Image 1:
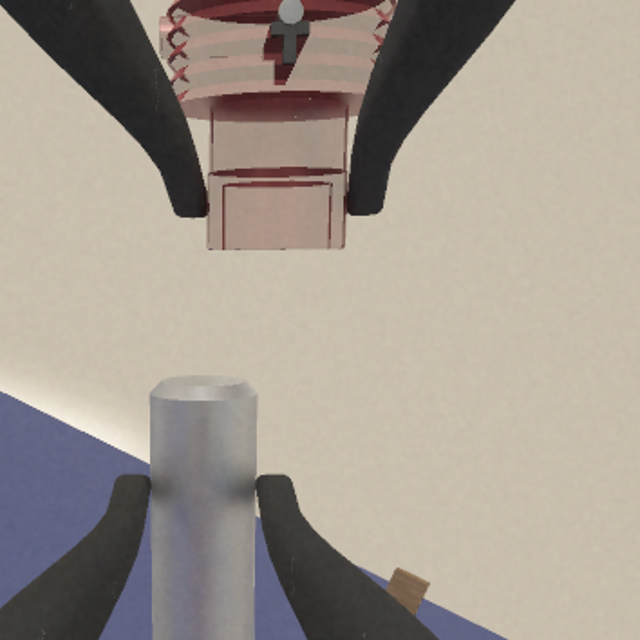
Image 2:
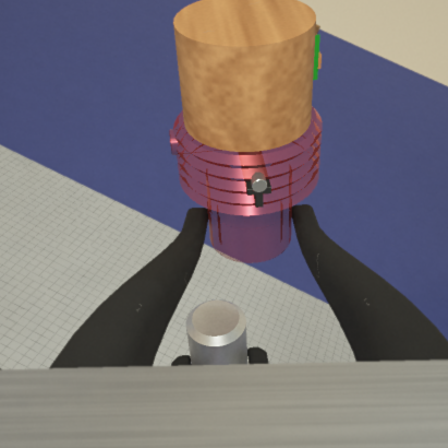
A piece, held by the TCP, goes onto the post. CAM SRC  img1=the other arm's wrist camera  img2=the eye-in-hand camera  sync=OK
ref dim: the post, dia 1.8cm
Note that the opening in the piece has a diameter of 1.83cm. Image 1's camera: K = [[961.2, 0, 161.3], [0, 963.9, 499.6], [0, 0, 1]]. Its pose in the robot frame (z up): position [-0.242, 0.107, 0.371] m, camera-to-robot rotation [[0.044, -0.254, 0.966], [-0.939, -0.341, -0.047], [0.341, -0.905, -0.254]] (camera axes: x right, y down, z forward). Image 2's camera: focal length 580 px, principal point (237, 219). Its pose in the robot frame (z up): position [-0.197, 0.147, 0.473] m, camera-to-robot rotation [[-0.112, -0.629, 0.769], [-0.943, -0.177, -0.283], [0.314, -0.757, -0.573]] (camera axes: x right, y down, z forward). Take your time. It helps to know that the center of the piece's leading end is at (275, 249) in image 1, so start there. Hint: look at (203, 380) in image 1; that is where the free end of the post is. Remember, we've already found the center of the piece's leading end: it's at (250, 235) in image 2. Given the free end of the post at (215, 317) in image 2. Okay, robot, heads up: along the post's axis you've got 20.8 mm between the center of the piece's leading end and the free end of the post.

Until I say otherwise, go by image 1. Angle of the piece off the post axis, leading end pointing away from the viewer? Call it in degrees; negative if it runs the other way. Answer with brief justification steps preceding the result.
If it were straight, the piece would be seen about 90° from end-on
It's seen about 90° from end-on
Its tail end leans 90 - 90 = 0°
Answer: 0

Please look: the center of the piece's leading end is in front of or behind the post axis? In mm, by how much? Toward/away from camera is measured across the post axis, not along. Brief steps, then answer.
Image 1: leading end at (275, 249), post at (203, 380)
Image 2: leading end at (250, 235), post at (215, 317)
Let g be the gap along the axis, d the offset away from image 1's camera, and s the offset to the right in image 1
s ≈ 11.9 mm
In image 1 it looks 22.1 mm out along the axis: 0.99 g + 0.13 d = 22.1
In image 2 it looks 22.2 mm out along the axis: 0.66 g + 0.75 d - 0.01 s = 22.2
Solving: g = 20.8 mm, d = 11.4 mm
Answer: 11.4 mm behind
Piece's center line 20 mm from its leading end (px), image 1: (278, 124)
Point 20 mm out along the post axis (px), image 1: (203, 255)
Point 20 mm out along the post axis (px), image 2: (211, 269)
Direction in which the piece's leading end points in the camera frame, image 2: [0.04, 0.77, 0.64]
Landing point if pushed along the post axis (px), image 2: (251, 286)
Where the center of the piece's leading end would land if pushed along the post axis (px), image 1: (273, 371)
